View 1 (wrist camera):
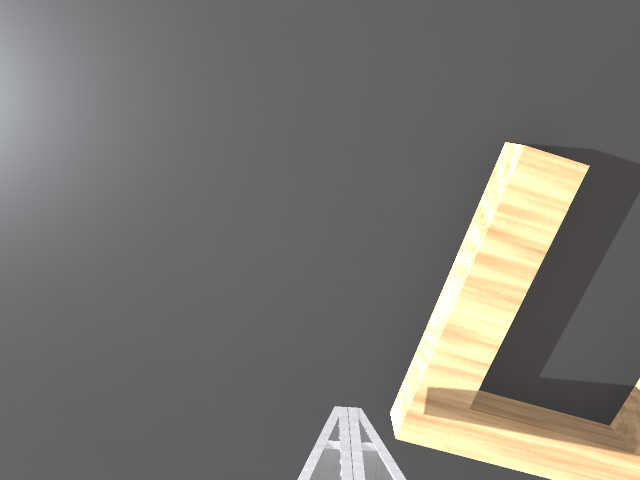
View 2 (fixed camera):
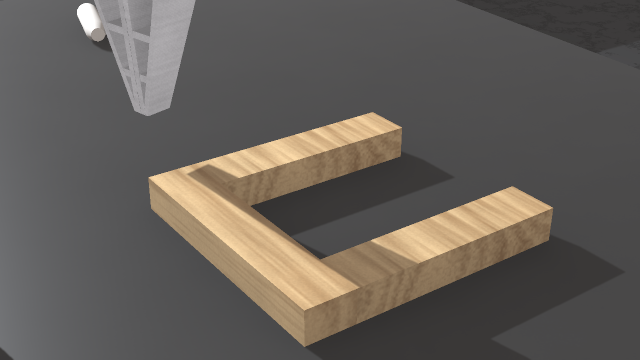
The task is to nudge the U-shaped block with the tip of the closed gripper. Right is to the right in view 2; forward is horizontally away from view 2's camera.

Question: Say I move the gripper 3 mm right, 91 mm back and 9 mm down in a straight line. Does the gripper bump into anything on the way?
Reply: No
